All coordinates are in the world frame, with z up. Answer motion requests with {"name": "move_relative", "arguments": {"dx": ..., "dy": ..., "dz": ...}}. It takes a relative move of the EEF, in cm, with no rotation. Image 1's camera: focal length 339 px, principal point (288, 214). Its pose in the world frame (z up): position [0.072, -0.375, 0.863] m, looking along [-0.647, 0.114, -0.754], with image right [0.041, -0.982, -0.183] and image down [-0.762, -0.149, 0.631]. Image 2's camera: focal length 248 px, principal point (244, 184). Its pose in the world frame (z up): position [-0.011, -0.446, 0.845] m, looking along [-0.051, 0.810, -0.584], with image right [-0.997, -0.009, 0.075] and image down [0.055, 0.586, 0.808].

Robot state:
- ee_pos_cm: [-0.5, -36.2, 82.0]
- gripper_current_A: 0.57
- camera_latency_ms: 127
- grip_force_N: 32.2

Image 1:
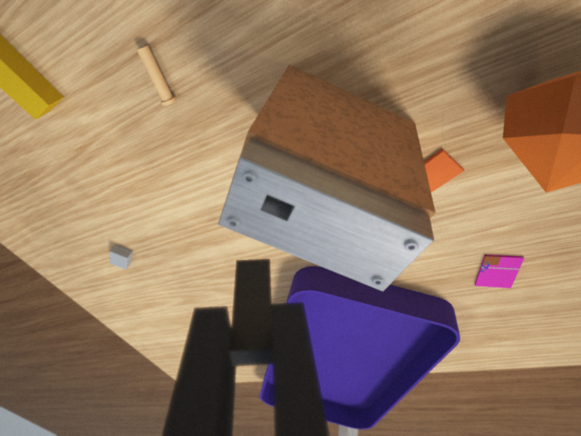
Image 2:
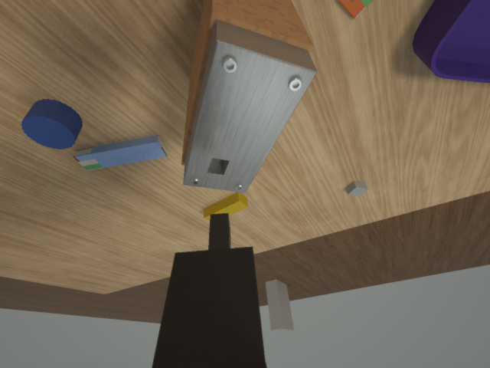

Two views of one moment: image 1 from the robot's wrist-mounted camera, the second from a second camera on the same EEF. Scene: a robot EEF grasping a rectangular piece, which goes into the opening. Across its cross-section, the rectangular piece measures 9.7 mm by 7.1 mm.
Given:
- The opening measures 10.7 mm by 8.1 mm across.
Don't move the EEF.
{"name": "move_relative", "arguments": {"dx": 0.0, "dy": 0.0, "dz": 0.0}}
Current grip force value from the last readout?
32.2 N
